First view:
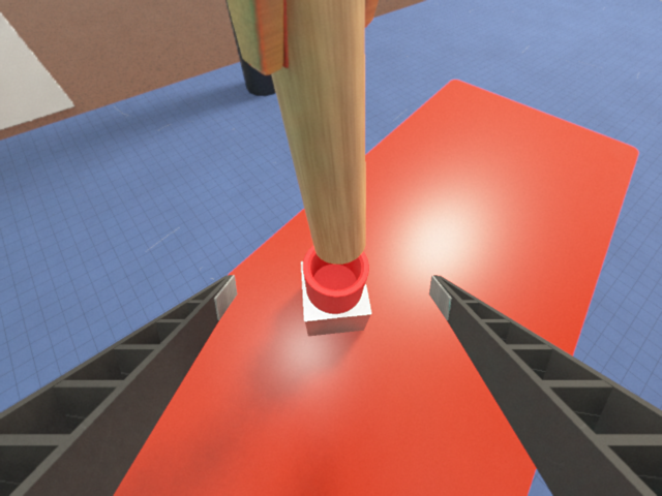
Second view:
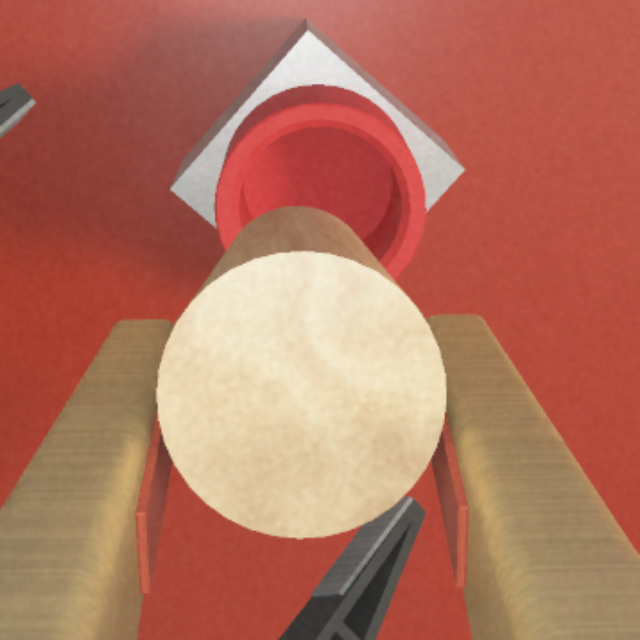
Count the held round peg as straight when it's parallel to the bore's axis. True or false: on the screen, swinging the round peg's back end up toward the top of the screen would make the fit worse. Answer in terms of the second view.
True
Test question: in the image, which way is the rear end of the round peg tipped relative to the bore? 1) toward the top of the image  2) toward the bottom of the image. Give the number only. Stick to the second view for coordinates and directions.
1
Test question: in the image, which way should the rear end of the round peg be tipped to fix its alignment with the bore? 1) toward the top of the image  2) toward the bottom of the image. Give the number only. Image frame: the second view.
2
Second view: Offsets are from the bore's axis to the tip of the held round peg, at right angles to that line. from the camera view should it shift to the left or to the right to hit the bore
to the right
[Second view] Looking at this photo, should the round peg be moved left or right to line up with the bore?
It should be moved right.
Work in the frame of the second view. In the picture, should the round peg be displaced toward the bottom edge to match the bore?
No
